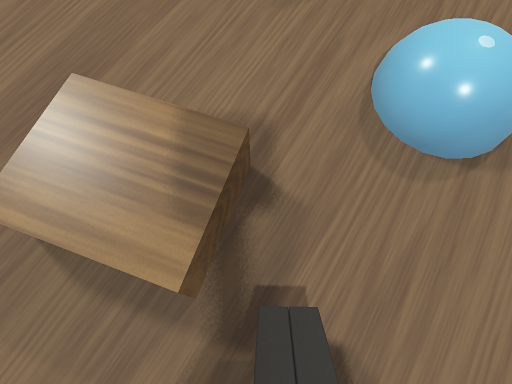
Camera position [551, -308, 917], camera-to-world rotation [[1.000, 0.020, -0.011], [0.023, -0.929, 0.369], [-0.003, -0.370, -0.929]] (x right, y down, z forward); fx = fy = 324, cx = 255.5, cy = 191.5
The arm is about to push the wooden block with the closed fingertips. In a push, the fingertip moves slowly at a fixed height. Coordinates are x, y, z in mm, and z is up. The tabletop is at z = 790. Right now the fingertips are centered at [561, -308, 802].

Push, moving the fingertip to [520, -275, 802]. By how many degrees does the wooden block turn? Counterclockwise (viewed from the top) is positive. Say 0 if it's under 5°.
0
